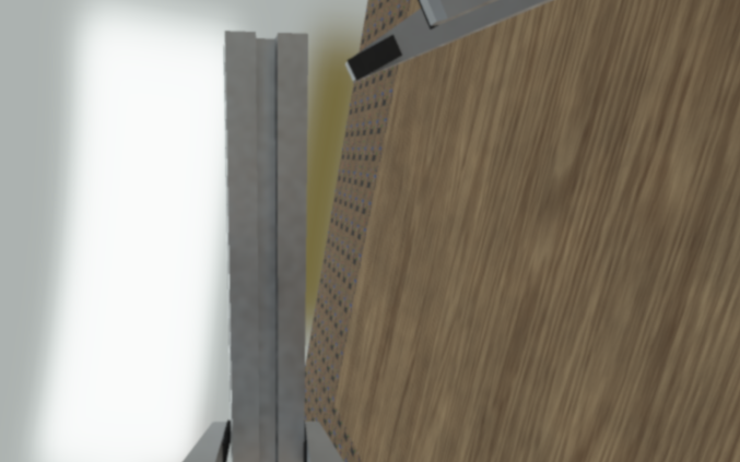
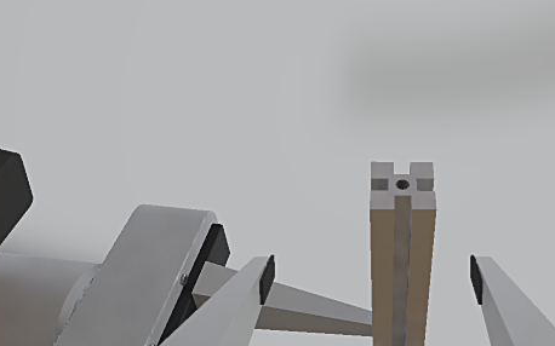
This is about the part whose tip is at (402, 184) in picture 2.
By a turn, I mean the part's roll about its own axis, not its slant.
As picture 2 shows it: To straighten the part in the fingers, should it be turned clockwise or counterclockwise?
Clockwise
